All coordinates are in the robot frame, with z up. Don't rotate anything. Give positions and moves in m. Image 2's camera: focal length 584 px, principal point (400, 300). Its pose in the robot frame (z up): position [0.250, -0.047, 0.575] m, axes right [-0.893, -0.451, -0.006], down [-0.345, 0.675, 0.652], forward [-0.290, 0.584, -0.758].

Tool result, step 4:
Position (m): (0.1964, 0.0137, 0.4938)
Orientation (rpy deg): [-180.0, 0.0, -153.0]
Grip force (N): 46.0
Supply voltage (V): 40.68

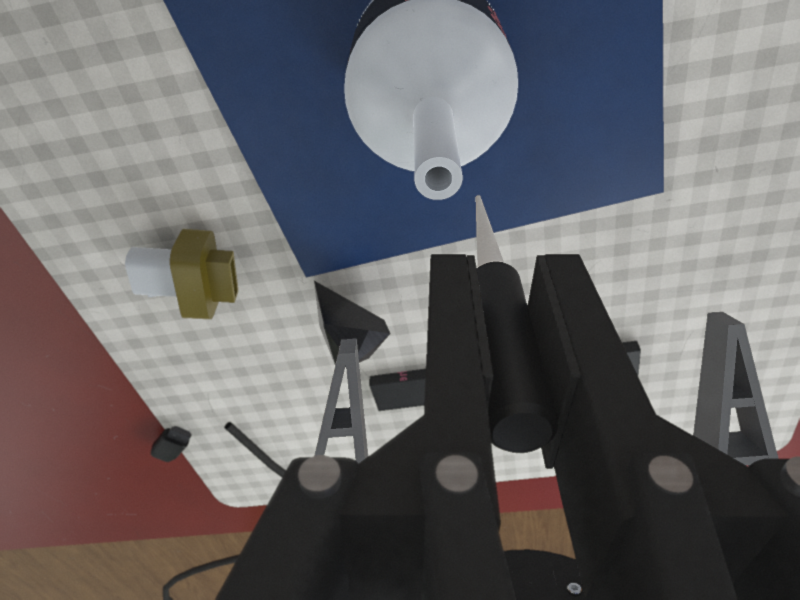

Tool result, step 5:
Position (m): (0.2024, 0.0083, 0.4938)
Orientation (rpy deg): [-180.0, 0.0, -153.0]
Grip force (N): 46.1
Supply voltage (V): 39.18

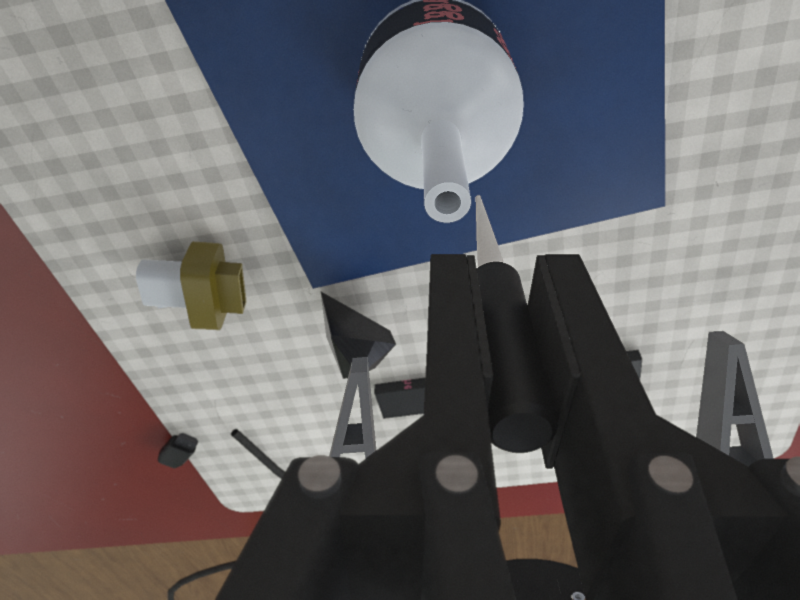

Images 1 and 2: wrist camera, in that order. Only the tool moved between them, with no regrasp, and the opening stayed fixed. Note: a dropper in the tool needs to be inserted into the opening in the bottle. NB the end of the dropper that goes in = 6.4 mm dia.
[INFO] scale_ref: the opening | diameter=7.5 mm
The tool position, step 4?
(0.1964, 0.0137, 0.4938)

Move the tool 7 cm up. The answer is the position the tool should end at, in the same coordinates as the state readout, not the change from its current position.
(0.2024, 0.0083, 0.5638)

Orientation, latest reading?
[-180.0, 0.0, -153.0]
